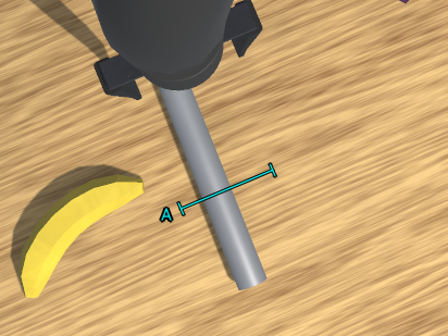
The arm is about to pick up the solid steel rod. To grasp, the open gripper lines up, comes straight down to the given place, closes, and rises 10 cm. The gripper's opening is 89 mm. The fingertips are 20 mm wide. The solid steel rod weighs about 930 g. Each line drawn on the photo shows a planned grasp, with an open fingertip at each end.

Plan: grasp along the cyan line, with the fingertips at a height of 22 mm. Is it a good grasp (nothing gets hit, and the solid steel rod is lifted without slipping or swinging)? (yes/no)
no
